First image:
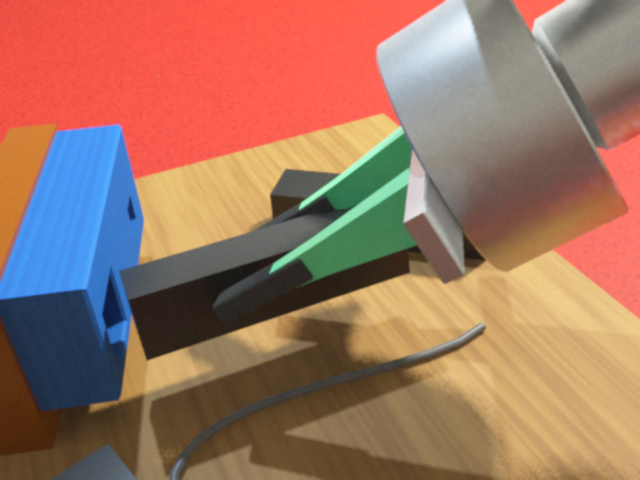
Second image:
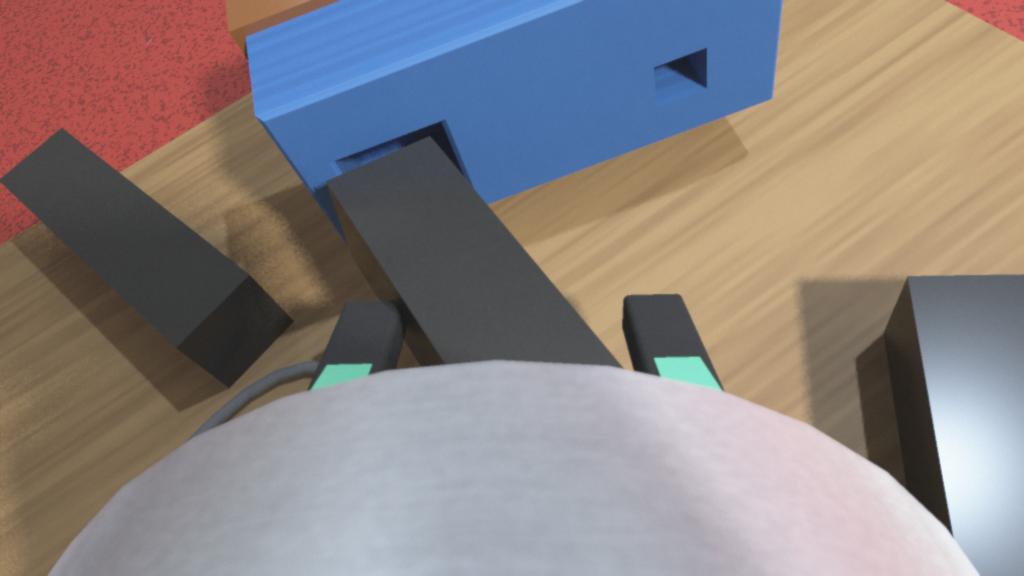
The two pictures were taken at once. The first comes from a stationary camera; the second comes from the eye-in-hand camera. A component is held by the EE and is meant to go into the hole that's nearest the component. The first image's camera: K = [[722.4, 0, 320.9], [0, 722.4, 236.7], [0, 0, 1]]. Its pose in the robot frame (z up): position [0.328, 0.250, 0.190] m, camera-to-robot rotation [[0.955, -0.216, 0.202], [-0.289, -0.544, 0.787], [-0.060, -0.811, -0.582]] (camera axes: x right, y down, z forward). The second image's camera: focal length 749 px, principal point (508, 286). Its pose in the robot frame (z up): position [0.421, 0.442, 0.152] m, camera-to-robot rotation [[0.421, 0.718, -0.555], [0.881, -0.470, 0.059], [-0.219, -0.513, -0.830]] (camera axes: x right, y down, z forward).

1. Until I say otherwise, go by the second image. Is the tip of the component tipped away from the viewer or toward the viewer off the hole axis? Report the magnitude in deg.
away, 3 deg
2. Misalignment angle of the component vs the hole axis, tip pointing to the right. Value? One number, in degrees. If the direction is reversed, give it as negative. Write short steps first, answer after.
Tip at (389, 198)
30 mm back along its center line: (458, 294)
If it were straight, that would be at (418, 315)
The difference has a component of 43.9 px to the right
At about 5.42 px/mm, that's 43.9 / 5.42 = 8.1 mm
Its tail end leans asin(8.1 / 30) = 16° that way, so its tip points to the left
Answer: -16
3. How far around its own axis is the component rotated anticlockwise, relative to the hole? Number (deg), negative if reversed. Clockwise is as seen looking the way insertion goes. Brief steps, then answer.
Across its tip, its midline runs from (339, 221) to (437, 177)
Matched to the hole, that would run from (342, 228) to (435, 170)
So it's rolled about 11° clockwise
Answer: -11
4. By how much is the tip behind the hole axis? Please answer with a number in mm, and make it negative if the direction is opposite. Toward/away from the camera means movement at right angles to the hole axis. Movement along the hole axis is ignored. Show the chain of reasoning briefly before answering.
The second image: tip at (389, 198), hole at (407, 180)
The first image: tip at (132, 314), hole at (115, 318)
Let g be the gap along the axis, d the offset away from the second image's camera, and s the offset to the right in the second image
s ≈ -4.6 mm
In the second image it looks 2.7 mm out along the axis: 0.72 g + 0.69 d + 0.01 s = 2.7
In the first image it looks -0.3 mm across the axis (down is positive): 0.87 d - 0.5 s = -0.3
Solving: g = 6.7 mm, d = -3.0 mm
Answer: -3.0
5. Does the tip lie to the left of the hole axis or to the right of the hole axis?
left
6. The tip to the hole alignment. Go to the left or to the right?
right
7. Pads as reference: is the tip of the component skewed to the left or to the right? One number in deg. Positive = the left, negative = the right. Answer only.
+31
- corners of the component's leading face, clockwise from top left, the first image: (118, 270), (128, 299), (146, 360), (135, 328)
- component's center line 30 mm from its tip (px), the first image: (221, 287)
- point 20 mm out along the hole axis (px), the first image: (176, 310)
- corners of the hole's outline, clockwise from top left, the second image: (335, 164), (442, 124), (472, 195), (376, 230)
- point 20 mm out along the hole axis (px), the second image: (426, 250)
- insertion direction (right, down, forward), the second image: [-0.27, -0.79, 0.56]
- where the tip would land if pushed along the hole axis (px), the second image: (383, 176)
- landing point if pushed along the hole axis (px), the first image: (111, 317)
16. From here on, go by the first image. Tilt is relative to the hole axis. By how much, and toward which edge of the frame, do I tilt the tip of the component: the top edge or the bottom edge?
10° toward the top edge
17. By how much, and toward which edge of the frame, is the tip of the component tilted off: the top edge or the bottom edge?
10° toward the bottom edge
